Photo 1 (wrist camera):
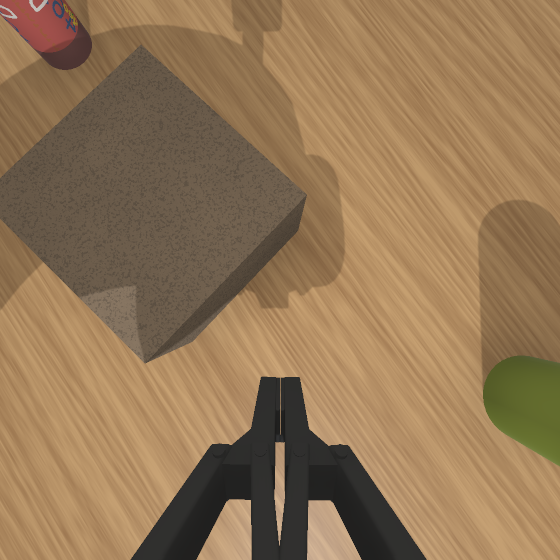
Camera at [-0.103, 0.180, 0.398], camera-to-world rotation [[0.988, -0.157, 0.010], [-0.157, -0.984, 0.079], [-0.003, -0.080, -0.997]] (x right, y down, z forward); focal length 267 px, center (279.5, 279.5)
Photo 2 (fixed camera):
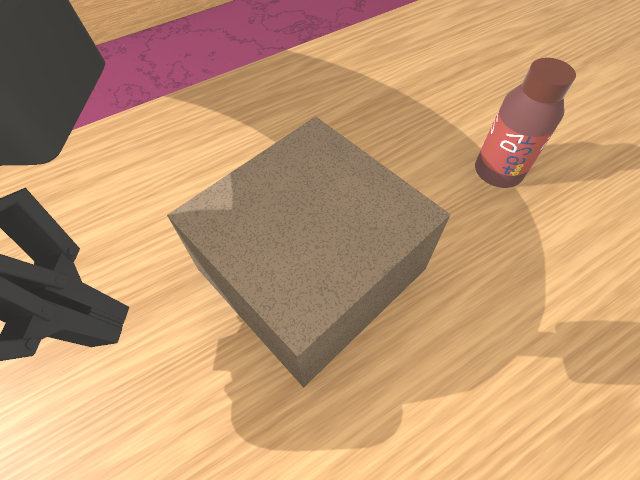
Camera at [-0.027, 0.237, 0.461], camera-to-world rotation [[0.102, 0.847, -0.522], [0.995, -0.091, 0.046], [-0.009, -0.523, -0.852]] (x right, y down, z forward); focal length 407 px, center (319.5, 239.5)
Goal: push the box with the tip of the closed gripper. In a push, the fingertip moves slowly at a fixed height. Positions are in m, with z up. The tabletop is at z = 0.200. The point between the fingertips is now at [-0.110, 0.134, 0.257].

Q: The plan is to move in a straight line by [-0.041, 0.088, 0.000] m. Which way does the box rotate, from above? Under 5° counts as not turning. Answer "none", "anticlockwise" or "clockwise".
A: none
